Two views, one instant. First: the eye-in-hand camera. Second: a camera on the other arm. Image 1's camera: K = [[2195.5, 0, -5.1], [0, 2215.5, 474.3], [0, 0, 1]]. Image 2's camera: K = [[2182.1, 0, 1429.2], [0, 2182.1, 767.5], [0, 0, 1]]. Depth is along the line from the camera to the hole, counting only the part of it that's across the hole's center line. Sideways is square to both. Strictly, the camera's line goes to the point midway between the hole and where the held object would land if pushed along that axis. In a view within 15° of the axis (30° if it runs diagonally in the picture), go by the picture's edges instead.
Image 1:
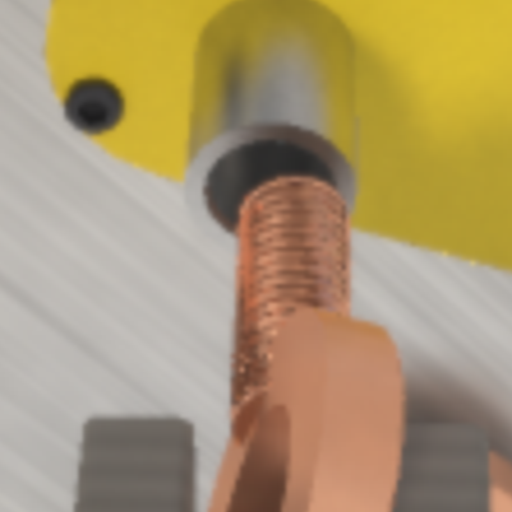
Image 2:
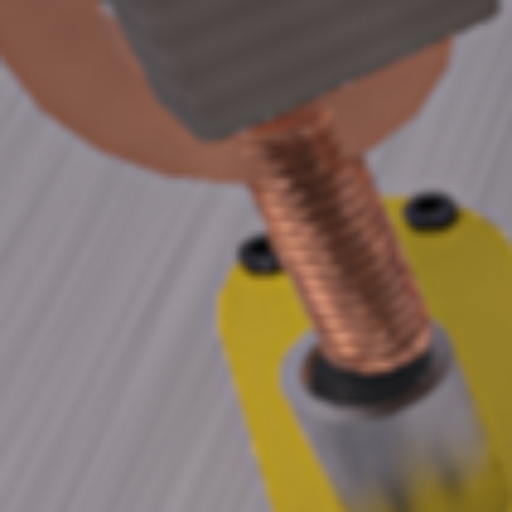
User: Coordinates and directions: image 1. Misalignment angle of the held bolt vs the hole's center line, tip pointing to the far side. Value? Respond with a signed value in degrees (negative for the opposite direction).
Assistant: 0

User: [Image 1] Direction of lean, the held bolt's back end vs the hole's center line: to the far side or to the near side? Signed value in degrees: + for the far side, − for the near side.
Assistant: 0

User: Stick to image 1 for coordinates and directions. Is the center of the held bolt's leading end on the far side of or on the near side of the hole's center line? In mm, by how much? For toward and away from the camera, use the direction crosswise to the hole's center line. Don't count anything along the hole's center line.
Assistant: 2.0 mm to the far side

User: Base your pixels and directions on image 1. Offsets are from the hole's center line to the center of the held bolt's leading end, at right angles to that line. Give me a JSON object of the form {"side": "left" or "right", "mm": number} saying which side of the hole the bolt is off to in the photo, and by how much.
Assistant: {"side": "right", "mm": 1.8}

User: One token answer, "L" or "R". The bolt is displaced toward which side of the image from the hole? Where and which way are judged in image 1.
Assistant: R
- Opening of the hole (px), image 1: (269, 192)
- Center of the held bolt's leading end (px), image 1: (294, 217)
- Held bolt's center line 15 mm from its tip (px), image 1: (291, 362)
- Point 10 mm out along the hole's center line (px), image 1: (266, 286)
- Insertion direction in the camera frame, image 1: [0.11, -0.72, 0.69]
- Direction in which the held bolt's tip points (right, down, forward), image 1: [0.11, -0.72, 0.69]
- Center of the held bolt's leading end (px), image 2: (378, 336)
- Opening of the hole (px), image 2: (367, 363)
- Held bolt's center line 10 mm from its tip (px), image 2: (332, 231)
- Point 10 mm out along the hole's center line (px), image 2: (319, 258)
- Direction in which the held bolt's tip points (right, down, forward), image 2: [-0.06, 0.59, 0.81]
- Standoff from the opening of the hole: 0.2 mm
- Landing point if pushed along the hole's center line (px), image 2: (379, 338)
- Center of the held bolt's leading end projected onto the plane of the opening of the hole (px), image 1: (294, 215)

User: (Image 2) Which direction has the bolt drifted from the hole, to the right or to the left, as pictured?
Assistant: It has drifted to the right.

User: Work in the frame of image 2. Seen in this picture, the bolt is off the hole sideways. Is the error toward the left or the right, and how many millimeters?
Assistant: Toward the right, 1.5 mm
